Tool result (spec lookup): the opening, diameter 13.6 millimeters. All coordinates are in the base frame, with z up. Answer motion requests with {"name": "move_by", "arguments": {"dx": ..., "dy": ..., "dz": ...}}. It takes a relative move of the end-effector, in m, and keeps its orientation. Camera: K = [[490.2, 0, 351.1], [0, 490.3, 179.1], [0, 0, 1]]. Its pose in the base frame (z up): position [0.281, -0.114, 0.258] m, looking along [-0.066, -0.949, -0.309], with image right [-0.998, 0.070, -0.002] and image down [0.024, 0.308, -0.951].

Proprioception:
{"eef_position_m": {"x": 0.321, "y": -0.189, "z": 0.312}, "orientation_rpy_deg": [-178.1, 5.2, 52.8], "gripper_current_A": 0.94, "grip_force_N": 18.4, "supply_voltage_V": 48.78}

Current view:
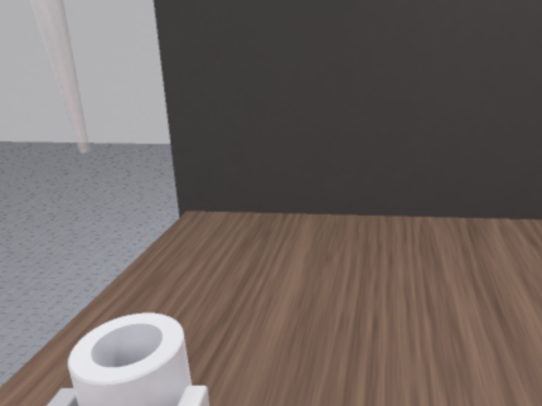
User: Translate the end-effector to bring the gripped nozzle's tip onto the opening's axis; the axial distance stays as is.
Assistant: {"name": "move_by", "arguments": {"dx": 0.001, "dy": -0.002, "dz": 0.000}}
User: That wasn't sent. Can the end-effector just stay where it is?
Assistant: {"name": "move_by", "arguments": {"dx": 0.000, "dy": 0.000, "dz": 0.000}}
